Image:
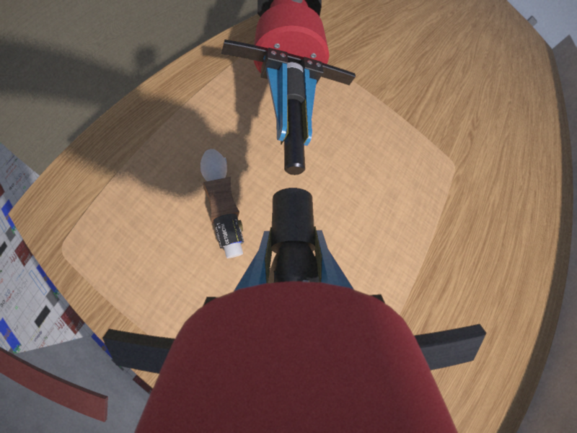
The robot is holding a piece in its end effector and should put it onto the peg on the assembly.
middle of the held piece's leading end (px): [292, 198]
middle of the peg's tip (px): [294, 170]
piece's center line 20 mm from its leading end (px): [292, 228]
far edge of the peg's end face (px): [295, 175]
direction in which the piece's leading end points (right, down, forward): [-0.01, -0.88, 0.47]
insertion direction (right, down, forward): [-0.02, -0.92, 0.39]

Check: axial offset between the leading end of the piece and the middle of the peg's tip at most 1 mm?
no
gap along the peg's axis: 23.2 mm
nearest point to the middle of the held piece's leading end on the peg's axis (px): [295, 202]
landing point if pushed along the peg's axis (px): [291, 165]

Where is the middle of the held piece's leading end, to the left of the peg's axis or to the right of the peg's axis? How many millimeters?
2.1 mm left

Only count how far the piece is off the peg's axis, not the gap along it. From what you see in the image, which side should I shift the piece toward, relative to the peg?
The right

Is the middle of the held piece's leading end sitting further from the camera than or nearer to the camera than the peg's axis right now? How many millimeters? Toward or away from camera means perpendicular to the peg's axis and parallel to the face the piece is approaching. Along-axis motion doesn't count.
6.5 mm nearer

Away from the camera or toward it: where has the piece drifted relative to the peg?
Toward it

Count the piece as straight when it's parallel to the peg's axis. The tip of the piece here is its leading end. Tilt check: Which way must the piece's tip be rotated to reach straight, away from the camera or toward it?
The tip must be rotated 5° toward the camera.

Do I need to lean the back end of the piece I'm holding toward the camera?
No.
